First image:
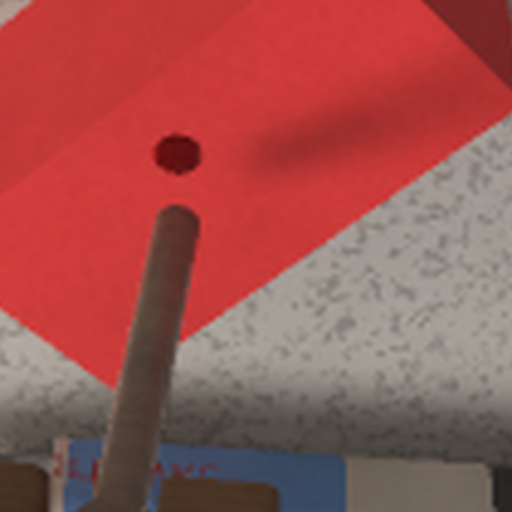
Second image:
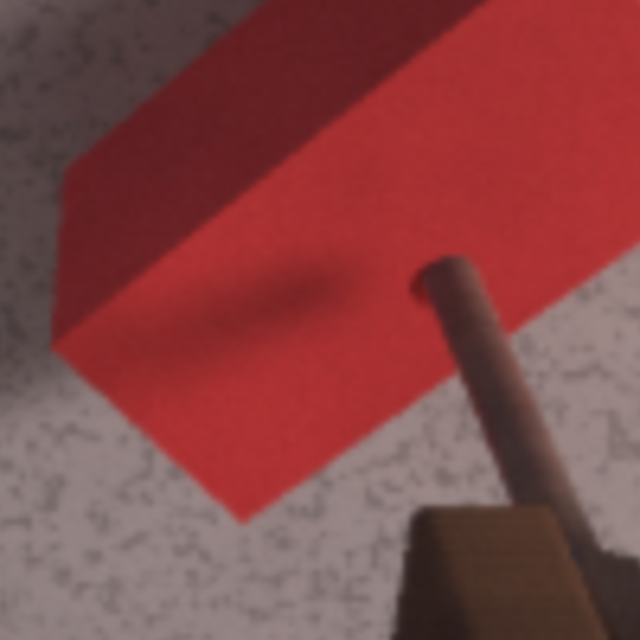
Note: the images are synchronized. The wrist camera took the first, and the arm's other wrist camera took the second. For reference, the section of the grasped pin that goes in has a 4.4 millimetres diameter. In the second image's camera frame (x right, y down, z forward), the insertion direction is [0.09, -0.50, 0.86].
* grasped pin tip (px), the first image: (177, 223)
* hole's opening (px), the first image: (178, 154)
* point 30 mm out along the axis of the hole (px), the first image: (164, 374)
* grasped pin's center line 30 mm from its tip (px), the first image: (131, 447)
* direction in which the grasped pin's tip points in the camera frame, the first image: [0.02, -0.63, 0.77]
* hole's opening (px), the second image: (438, 286)
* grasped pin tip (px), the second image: (450, 278)
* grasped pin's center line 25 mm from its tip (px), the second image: (527, 460)
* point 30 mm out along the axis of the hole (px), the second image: (491, 493)
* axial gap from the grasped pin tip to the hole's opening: 5.6 mm
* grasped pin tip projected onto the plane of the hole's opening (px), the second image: (442, 246)
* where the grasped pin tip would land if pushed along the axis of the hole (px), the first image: (180, 186)
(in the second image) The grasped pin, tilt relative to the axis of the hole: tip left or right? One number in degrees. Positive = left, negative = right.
+4
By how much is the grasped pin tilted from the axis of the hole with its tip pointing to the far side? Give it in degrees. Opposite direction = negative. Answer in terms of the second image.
-3
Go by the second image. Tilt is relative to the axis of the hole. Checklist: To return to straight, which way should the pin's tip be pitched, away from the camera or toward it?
The tip should be pitched 3° away from the camera.
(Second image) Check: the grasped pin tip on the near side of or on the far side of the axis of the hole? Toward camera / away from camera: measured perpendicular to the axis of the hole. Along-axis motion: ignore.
near side
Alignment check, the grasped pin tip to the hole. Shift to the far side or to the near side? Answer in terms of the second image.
far side
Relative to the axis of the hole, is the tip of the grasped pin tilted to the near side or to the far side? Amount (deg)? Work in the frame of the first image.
far side, 1°
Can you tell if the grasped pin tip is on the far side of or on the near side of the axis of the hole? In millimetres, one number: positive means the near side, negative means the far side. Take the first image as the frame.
-3.8
